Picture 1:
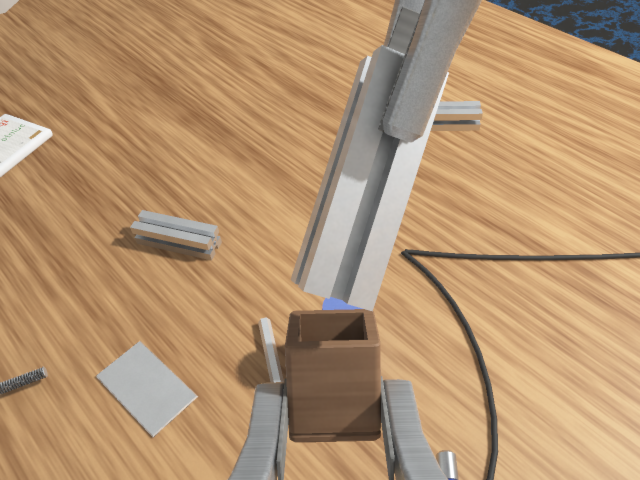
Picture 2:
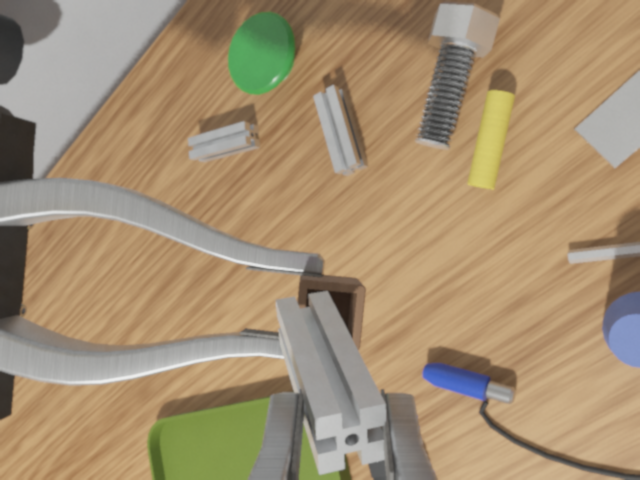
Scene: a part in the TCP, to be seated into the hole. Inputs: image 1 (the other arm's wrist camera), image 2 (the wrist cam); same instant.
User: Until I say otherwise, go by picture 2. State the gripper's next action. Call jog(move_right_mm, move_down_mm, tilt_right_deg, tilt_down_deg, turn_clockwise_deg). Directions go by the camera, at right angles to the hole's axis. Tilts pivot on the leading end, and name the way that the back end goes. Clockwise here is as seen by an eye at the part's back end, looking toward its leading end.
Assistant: jog(8.0, 1.2, -12, -20, 12)
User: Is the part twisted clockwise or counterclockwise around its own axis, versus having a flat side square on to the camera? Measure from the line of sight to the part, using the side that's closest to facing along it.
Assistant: clockwise
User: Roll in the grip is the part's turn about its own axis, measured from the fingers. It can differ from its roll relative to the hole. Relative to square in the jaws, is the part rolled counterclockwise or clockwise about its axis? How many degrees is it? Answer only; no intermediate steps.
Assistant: 2° counterclockwise
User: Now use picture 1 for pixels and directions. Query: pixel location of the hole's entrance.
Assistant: (332, 326)
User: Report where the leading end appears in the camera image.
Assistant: (329, 294)
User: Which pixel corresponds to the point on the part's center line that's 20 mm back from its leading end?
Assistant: (358, 204)
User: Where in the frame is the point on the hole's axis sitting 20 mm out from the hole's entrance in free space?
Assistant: (330, 242)
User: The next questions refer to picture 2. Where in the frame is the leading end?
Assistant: (303, 318)
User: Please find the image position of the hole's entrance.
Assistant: (329, 315)
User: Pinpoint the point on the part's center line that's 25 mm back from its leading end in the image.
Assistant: (323, 368)
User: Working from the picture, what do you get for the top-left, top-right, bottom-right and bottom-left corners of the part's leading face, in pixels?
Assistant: (275, 299), (327, 290), (330, 335), (280, 344)
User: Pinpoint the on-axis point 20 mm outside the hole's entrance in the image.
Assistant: (332, 327)
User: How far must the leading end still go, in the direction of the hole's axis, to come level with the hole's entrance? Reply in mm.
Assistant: 11 mm
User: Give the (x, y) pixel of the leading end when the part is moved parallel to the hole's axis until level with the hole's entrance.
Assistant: (303, 312)
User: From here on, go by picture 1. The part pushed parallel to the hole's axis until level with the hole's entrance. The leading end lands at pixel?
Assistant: (330, 341)
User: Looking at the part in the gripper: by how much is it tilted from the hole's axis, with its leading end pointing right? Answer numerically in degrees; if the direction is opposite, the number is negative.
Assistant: -19
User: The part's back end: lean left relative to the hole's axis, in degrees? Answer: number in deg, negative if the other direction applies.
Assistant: -19
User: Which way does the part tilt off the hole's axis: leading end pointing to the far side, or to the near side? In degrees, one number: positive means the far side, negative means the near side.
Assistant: -15
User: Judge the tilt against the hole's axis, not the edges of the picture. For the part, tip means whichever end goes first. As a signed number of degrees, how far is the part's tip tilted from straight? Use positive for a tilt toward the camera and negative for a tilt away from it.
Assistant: +15°
